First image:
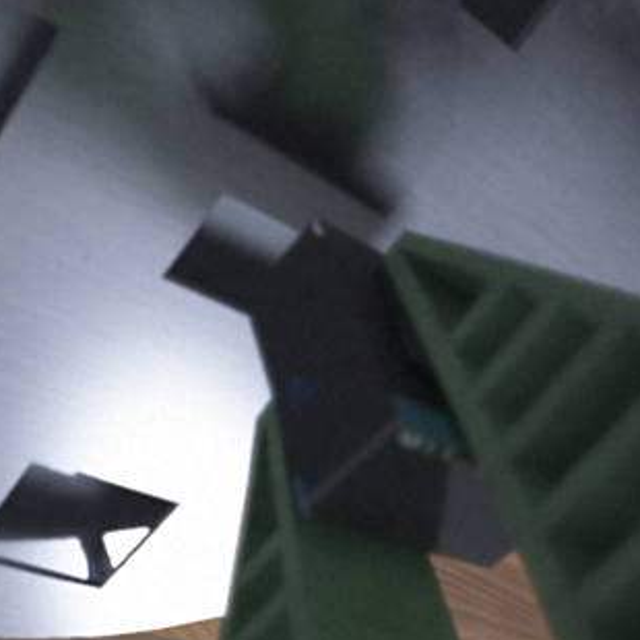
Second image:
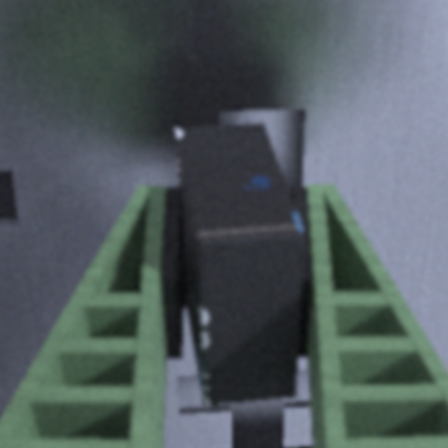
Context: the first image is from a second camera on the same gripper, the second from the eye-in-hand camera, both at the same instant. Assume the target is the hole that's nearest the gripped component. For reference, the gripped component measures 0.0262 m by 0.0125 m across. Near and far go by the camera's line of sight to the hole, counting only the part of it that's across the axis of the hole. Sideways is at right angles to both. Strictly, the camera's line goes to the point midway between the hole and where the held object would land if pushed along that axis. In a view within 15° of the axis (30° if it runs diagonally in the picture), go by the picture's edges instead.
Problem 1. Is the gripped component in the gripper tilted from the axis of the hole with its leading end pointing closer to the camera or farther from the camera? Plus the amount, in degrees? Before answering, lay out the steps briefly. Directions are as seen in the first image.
If it were straight, the gripped component would be seen about 43° from end-on
It's seen about 46° from end-on
Its tail end leans 46 - 43 = 3° farther from the camera, so its leading end points closer to the camera
=> closer, 3°
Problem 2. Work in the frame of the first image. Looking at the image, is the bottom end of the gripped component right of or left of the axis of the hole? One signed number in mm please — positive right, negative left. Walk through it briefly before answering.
Leading end at [366, 300], hole at [280, 279]
Gap along the axis ≈ 10.3 mm
Pushed straight in, it lands at [338, 248]
Its miss has a component of 65.8 px right
Scale that way ≈ 8.2 px/mm
Offset = 65.8 / 8.2 = 8.0 mm
=> 8.0
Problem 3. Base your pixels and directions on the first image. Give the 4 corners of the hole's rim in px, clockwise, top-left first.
[223, 193], [391, 282], [328, 353], [160, 277]
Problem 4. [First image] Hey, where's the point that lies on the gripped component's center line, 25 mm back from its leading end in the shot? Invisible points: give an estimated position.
[439, 475]
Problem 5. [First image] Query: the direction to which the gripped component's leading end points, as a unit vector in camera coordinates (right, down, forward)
[-0.14, -0.70, 0.70]
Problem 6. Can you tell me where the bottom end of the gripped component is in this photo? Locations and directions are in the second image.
[220, 203]
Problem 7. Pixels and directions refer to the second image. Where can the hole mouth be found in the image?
[261, 186]
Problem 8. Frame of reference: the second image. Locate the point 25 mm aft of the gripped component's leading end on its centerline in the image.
[246, 304]
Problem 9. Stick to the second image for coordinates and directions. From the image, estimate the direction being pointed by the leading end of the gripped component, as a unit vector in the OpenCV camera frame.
[-0.15, -0.55, 0.82]
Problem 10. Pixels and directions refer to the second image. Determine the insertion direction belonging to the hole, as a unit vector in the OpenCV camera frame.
[-0.09, -0.57, 0.82]
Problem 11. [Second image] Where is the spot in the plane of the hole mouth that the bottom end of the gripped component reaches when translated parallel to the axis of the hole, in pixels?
[216, 168]
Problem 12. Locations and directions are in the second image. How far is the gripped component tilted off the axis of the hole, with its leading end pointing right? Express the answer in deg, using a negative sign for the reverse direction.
-4
